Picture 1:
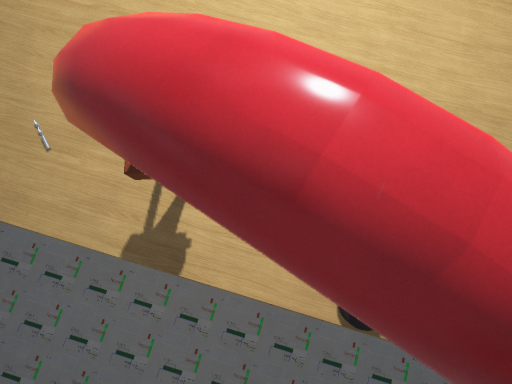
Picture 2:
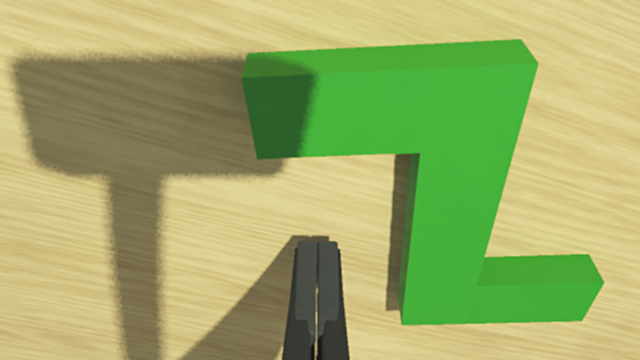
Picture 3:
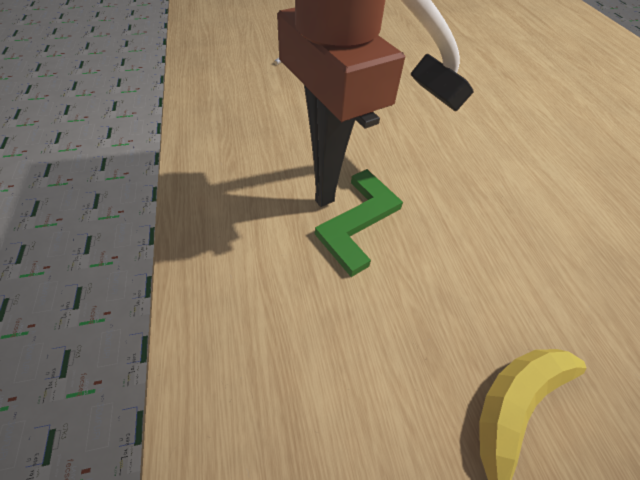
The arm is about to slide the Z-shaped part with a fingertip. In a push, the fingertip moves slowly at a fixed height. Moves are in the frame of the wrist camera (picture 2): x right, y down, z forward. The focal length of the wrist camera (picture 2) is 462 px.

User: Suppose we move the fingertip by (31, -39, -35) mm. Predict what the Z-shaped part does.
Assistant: It slides, and turns clockwise by about 15° (seen from above).

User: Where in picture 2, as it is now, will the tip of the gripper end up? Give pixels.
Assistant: (455, 111)

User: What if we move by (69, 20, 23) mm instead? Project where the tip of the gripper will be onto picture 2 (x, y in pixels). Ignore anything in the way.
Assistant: (515, 304)

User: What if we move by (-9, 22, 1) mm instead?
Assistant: (288, 330)

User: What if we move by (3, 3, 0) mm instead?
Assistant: (326, 267)

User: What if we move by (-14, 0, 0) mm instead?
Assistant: (269, 259)

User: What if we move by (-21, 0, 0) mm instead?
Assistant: (246, 259)
